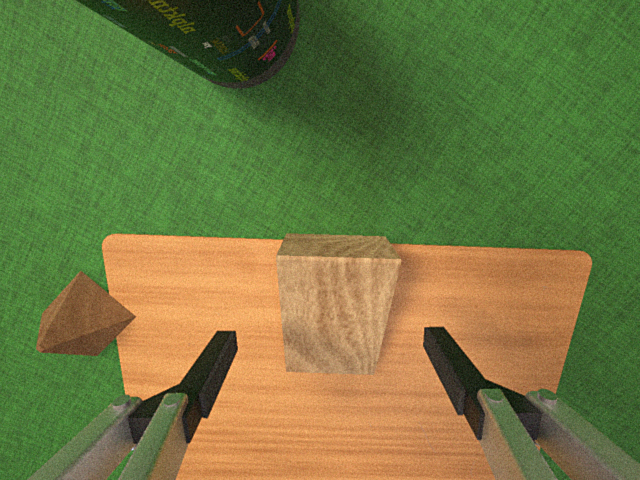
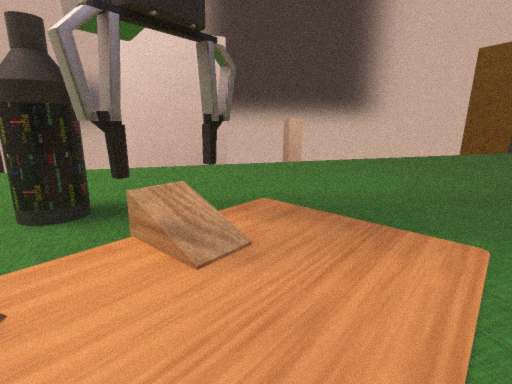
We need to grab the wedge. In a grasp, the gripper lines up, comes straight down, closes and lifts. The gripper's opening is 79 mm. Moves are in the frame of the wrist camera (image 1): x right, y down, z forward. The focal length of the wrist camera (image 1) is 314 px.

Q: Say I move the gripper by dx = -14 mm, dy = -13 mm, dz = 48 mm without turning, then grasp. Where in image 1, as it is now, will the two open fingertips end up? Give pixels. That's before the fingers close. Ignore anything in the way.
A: (235, 291) and (371, 289)

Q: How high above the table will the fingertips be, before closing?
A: 10 mm

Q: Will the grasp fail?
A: Yes

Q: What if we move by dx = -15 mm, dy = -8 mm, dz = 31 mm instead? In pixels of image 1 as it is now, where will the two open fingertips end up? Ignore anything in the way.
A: (223, 306) and (374, 303)

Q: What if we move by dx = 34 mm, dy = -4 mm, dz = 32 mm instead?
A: (318, 313) and (468, 310)

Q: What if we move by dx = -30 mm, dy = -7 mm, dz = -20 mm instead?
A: (139, 337) and (357, 333)

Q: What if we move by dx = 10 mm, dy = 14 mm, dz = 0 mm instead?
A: (259, 372) and (445, 369)

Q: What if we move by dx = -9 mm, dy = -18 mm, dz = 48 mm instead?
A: (243, 282) and (380, 279)

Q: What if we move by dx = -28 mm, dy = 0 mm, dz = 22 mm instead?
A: (192, 325) and (351, 322)
